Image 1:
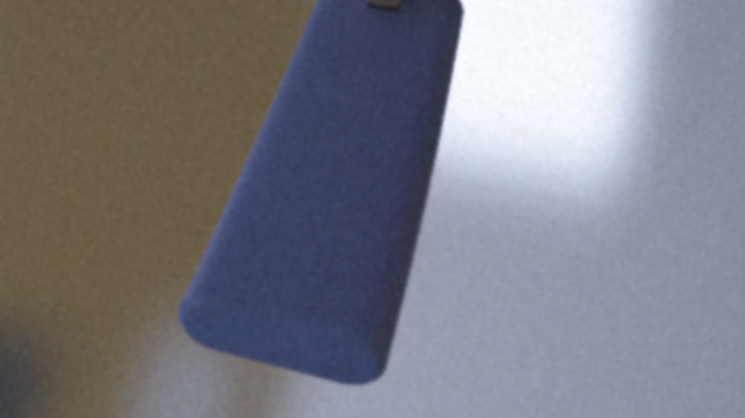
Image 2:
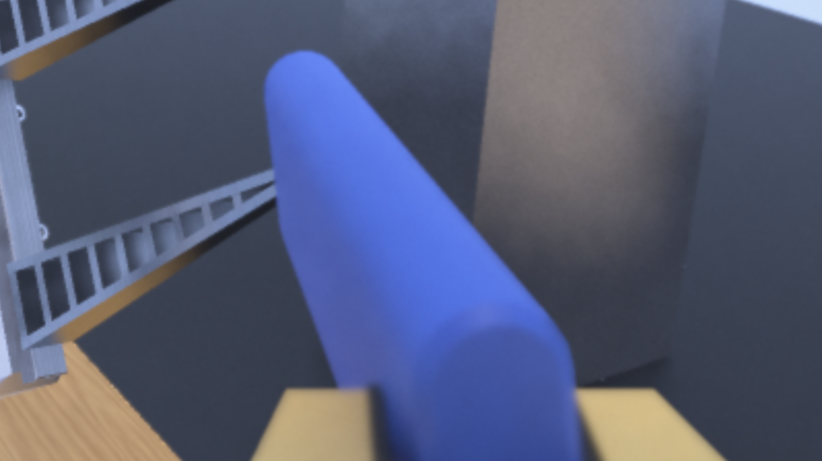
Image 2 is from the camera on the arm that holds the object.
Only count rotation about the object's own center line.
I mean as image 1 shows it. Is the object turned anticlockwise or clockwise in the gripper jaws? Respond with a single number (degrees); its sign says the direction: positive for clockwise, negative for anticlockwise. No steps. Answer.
6
